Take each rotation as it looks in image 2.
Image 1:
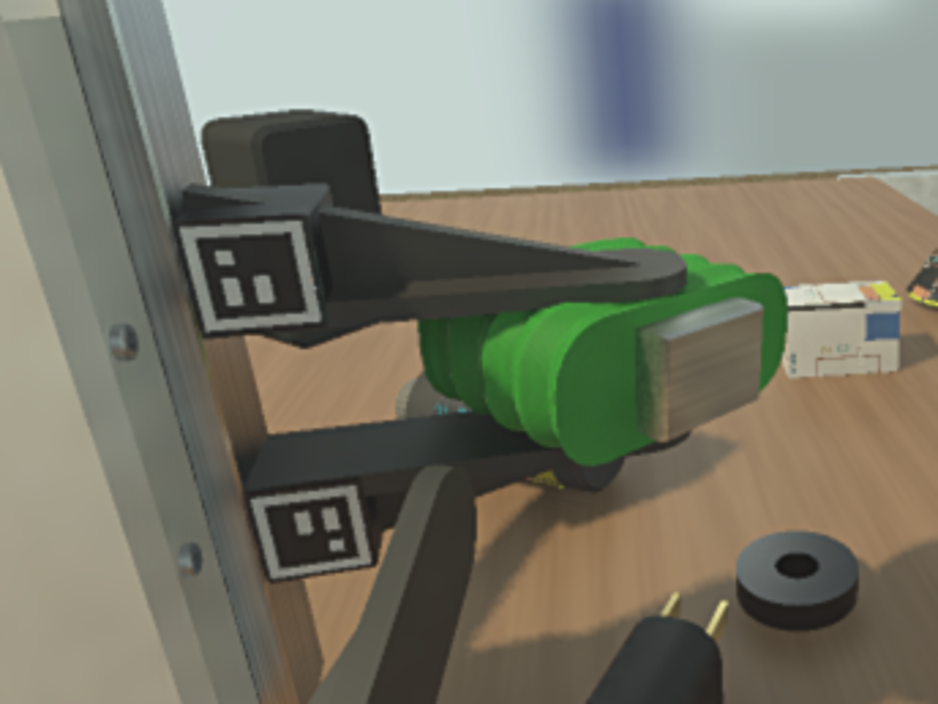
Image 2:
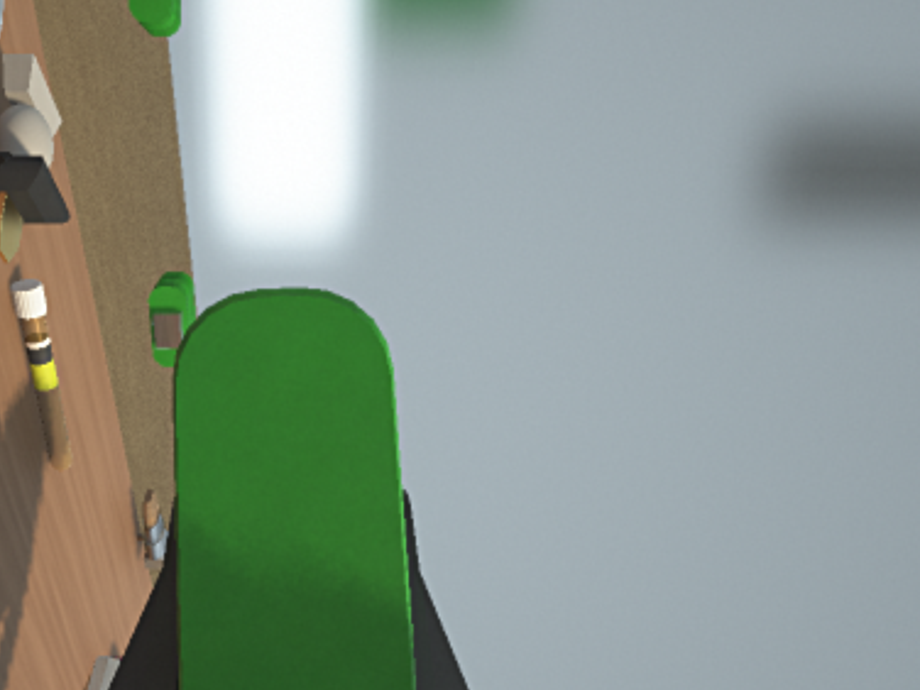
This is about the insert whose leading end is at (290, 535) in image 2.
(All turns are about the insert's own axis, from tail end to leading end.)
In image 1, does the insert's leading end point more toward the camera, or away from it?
toward
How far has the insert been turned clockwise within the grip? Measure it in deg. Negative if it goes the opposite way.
-3
